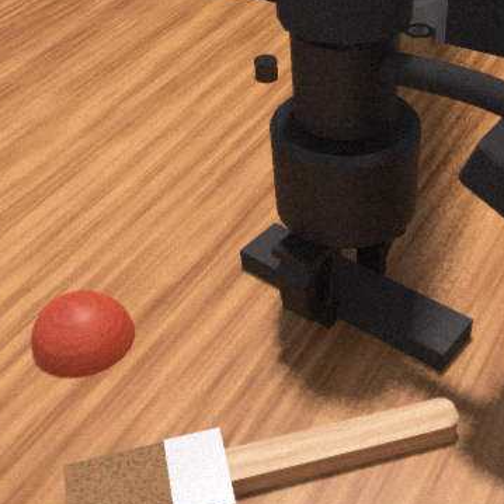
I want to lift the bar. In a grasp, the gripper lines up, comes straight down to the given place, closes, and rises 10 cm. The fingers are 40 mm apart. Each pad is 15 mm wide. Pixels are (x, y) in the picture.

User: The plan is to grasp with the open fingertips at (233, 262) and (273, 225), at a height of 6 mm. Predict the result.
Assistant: It's held firmly, and lifts cleanly.
